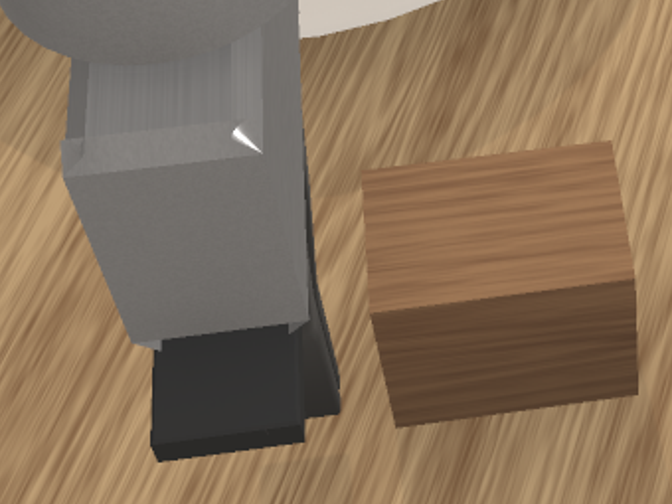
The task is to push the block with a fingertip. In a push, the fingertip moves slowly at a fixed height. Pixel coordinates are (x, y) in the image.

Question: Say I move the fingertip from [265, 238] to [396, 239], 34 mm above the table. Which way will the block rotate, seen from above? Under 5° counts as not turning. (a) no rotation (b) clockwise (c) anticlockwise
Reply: a
